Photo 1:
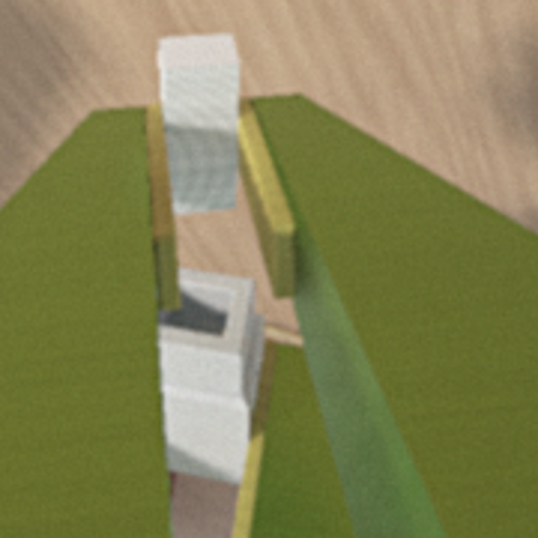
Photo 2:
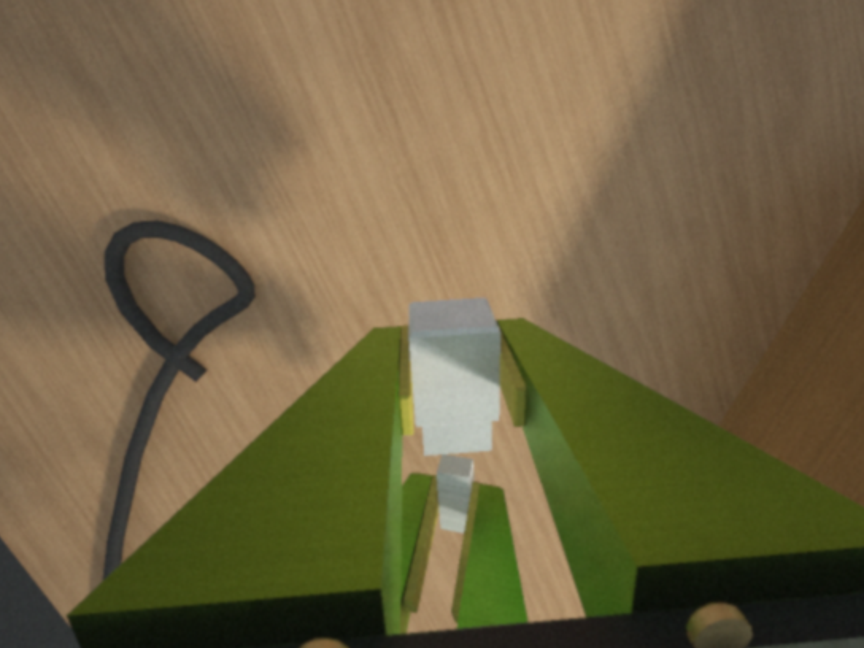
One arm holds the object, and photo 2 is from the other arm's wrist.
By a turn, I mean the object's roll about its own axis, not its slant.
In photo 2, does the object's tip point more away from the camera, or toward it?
toward
